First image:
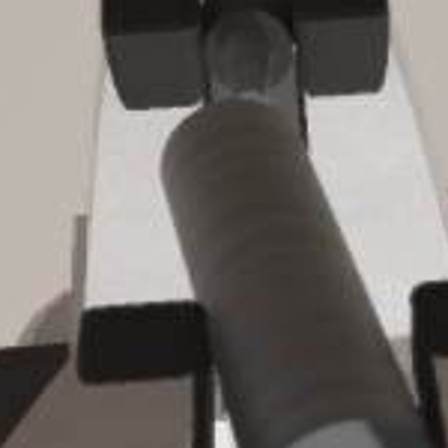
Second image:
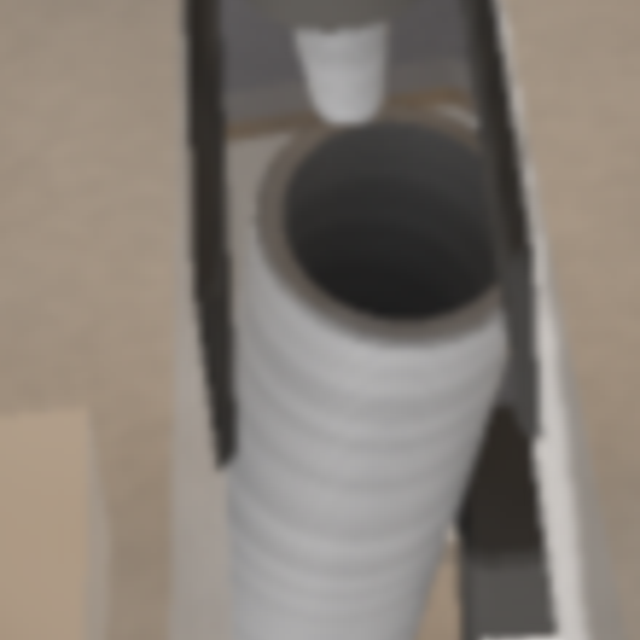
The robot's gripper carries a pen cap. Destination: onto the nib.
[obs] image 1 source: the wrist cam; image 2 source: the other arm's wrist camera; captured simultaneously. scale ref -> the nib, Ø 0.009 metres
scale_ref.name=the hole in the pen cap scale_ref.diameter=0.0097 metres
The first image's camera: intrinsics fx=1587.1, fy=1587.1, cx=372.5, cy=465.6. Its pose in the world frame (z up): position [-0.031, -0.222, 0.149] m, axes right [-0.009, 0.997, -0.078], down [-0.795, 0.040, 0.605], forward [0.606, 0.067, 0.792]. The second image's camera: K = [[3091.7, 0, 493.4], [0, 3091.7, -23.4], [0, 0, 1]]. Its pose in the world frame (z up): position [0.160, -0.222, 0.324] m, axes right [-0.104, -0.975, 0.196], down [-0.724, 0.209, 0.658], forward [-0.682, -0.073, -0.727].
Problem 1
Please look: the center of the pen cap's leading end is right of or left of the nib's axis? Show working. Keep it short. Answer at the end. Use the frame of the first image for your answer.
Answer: Leading end at (232, 163), nib at (250, 105)
Gap along the axis ≈ 9.7 mm
Pushed straight on, it lands at (231, 108)
Its miss has a component of 18.8 px left
Scale that way ≈ 11.73 px/mm
Offset = 18.8 / 11.73 = 1.6 mm
Answer: Left
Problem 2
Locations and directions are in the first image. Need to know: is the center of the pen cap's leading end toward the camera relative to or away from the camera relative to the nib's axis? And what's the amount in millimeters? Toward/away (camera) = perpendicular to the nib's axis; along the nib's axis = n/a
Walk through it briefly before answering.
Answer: Leading end at (232, 163), nib at (250, 105)
Gap along the axis ≈ 9.7 mm
Pushed straight on, it lands at (231, 108)
Its miss has a component of 3.5 px away from the camera
Scale that way ≈ 10.71 px/mm
Offset = 3.5 / 10.71 = 0.3 mm
Answer: Away, 0.3 mm
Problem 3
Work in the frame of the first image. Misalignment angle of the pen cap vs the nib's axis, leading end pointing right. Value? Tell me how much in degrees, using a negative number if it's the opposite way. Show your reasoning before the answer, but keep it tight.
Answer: Leading end at (232, 163)
30 mm back along its center line: (310, 381)
If it were straight, that would be at (236, 384)
The difference has a component of 74.1 px right
At about 15.04 px/mm, that's 74.1 / 15.04 = 4.9 mm
Its rear end leans asin(4.9 / 30) = 9° that way, so its leading end points left
Answer: -9
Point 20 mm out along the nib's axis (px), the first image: (254, 226)
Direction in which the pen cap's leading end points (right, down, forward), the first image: [-0.24, -0.63, 0.74]
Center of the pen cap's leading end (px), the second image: (398, 219)
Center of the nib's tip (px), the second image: (348, 93)
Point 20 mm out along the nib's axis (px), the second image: (369, 335)
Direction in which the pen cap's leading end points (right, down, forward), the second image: [0.15, -0.58, -0.80]
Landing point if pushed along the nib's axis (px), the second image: (390, 94)
